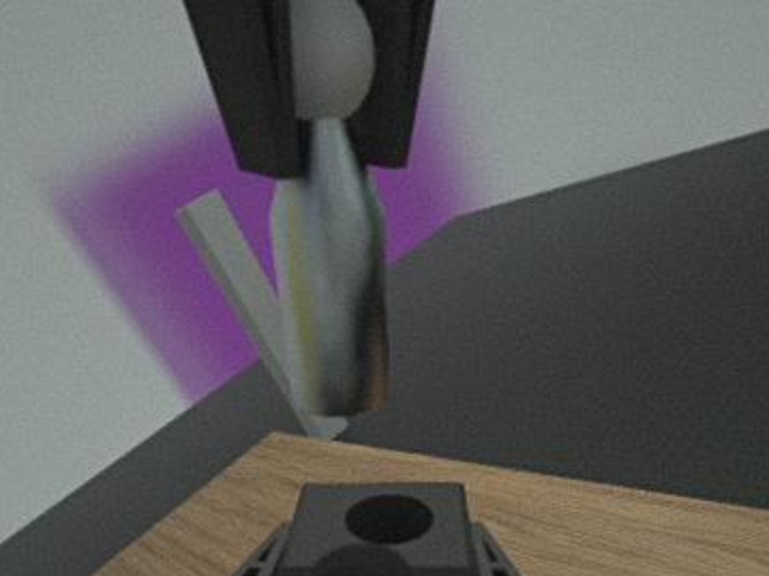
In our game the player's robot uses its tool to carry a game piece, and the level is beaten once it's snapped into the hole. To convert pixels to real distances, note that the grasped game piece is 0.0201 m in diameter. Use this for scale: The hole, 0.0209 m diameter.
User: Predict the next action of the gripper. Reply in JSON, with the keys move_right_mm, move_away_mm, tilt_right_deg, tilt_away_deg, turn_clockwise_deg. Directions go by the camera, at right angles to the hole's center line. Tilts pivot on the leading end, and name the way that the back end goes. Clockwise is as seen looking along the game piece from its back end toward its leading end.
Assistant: {"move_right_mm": 9.2, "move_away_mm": -2.2, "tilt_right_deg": 0, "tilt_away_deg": 2, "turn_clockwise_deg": 0}
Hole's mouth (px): (389,518)
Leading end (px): (341,396)
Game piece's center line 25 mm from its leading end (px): (331,271)
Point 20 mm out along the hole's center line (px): (387,441)
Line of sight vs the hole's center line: 56°
